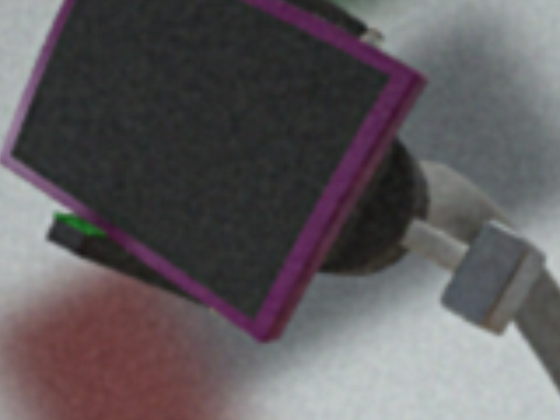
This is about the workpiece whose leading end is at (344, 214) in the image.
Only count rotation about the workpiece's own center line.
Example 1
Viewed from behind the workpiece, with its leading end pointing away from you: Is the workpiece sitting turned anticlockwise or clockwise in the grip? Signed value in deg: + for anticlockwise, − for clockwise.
-10

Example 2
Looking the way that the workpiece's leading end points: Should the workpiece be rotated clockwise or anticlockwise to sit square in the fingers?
anticlockwise

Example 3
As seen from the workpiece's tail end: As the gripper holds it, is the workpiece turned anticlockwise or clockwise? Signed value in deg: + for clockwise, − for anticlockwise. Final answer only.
10

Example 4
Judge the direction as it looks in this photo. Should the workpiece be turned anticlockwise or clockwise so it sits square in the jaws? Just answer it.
clockwise
